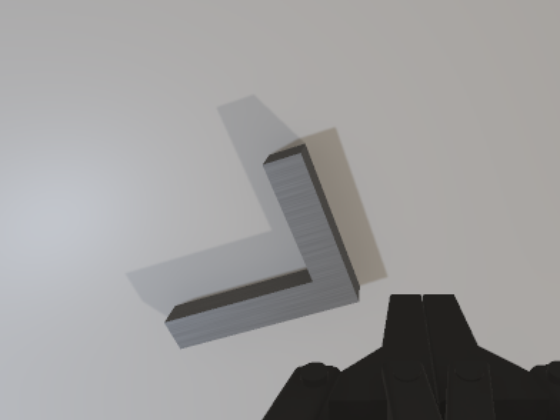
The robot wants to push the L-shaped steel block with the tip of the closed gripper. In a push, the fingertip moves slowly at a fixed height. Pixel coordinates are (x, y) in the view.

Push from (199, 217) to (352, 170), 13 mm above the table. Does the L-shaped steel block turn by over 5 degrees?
Yes.

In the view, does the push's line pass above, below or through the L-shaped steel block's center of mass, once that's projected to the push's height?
Above it

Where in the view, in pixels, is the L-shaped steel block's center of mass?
(280, 271)

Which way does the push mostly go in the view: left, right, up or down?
right
